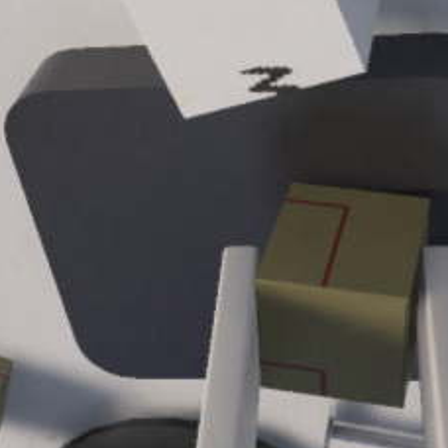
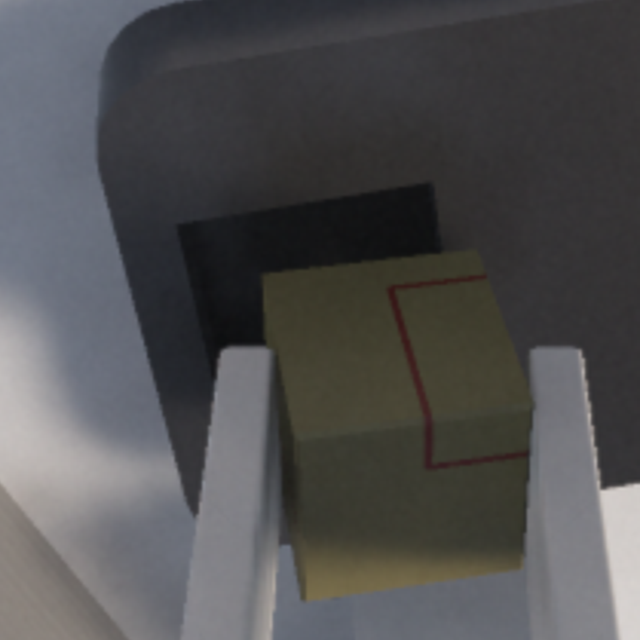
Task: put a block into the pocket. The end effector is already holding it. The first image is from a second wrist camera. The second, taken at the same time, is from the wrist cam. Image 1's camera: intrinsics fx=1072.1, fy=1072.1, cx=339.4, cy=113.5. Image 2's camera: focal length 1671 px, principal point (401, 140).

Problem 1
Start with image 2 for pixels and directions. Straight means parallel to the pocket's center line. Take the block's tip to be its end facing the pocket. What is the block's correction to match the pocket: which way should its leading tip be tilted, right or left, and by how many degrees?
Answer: Right, 4 degrees
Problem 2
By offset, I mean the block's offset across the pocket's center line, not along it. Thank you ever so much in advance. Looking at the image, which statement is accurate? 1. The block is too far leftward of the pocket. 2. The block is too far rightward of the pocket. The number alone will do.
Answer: 2
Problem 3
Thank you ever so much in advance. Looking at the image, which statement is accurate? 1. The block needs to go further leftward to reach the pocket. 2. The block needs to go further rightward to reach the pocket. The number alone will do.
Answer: 1
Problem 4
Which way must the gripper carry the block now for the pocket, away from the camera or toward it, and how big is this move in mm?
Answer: Toward the camera, 3.5 mm.
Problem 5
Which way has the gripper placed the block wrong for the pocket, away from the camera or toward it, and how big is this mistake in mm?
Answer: Away from the camera, 3.5 mm.
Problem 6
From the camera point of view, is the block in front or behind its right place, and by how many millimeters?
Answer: Behind, 3.5 mm
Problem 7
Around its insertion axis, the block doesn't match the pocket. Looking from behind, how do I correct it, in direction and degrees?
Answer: Counter-clockwise by 7°
